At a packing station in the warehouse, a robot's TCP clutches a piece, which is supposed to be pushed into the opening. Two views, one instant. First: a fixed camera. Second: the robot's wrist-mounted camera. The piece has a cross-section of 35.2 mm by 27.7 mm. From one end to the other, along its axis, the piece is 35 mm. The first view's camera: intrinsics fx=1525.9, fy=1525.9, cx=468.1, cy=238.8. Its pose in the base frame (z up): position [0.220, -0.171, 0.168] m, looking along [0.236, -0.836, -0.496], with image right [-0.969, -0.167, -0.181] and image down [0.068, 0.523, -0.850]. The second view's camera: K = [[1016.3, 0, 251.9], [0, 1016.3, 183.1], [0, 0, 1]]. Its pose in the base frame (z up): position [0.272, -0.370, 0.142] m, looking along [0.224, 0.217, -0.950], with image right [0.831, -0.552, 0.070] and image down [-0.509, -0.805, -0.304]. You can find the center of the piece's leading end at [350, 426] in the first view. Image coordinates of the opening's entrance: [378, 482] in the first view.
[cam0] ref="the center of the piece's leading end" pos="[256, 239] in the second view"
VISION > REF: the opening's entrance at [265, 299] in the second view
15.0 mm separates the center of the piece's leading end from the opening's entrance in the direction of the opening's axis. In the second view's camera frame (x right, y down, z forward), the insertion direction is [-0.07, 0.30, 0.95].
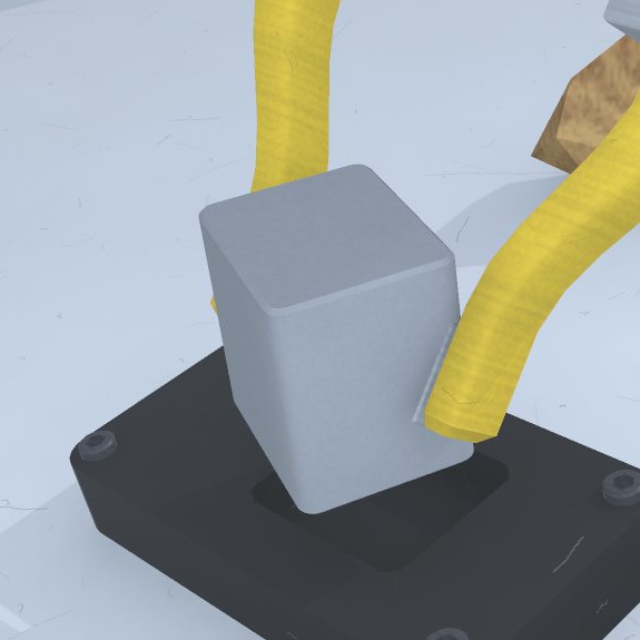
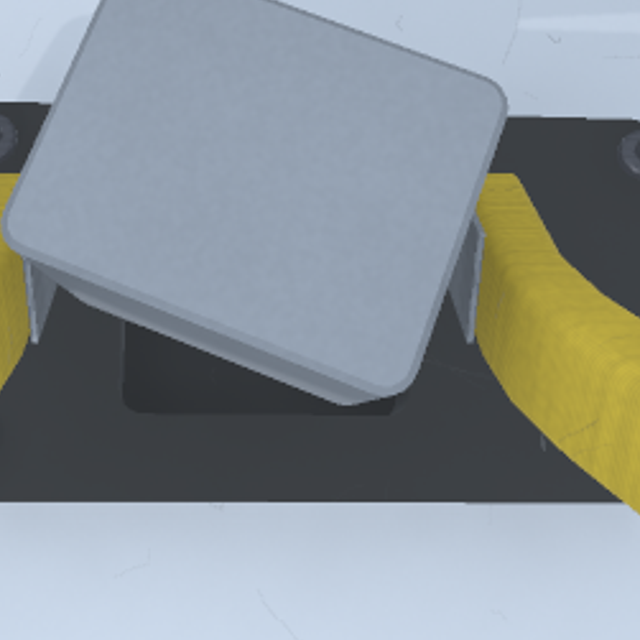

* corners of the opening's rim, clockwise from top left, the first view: [242, 494], [366, 401], [519, 470], [392, 578]
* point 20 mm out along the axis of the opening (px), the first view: [351, 383]
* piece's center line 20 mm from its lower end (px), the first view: [334, 318]
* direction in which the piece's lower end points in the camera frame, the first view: [0.08, 0.86, 0.50]
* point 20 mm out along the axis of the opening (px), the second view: [280, 263]
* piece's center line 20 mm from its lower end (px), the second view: [257, 201]
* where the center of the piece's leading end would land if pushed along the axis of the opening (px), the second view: [247, 268]
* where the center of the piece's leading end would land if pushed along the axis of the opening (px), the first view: [370, 501]

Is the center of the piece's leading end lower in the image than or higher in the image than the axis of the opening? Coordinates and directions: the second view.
higher

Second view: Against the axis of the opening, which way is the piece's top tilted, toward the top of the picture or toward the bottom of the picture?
down

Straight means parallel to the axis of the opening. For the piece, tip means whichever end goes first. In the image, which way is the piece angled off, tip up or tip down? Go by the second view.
Tip up

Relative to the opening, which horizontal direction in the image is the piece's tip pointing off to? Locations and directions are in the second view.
Right

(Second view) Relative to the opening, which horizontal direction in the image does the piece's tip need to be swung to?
Left

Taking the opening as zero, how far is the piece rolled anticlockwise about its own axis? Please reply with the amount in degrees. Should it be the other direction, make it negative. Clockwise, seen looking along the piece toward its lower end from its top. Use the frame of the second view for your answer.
-21.2

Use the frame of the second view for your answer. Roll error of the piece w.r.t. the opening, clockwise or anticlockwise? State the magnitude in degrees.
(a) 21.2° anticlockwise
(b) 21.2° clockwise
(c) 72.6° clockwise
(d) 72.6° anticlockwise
b

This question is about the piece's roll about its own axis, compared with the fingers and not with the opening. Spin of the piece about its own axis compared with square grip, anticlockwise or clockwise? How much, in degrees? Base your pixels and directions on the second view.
21.5° clockwise

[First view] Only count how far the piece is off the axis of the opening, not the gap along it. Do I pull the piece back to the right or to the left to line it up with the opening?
right

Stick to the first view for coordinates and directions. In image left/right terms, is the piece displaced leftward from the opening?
Yes
